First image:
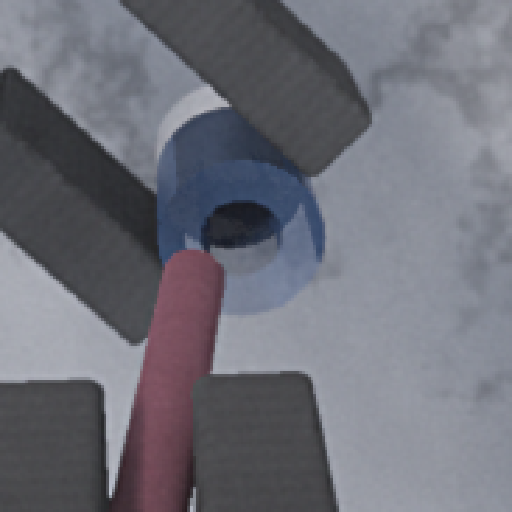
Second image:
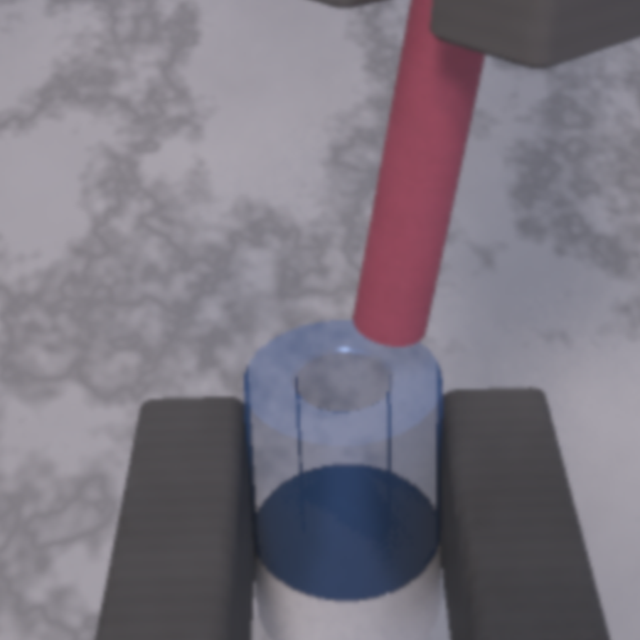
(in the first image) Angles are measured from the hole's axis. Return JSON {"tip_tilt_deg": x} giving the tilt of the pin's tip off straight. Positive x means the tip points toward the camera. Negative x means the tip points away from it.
{"tip_tilt_deg": 4}
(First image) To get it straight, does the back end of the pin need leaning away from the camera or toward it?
Toward the camera
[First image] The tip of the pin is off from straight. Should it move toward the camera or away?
away
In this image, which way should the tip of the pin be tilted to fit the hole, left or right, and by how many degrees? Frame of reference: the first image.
Left, 9 degrees
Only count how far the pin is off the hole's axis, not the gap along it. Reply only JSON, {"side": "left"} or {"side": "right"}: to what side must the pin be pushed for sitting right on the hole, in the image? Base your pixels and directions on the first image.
{"side": "right"}
